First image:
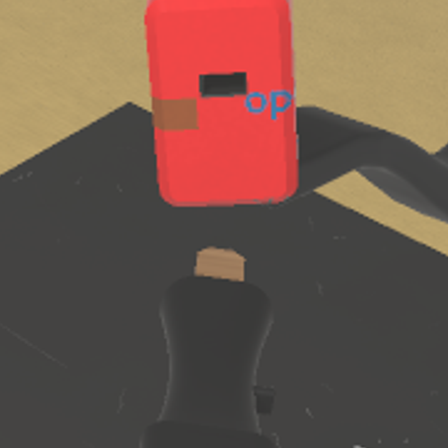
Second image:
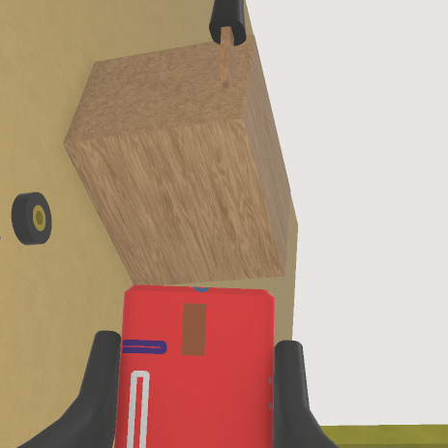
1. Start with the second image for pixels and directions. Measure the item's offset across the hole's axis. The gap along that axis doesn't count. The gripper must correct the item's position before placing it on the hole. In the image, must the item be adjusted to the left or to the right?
To the left
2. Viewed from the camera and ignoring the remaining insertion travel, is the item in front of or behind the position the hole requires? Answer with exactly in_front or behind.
in_front
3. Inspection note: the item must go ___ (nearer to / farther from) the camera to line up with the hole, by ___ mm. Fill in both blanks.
Farther from, 0.9 mm
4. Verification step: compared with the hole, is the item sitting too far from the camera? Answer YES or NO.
NO
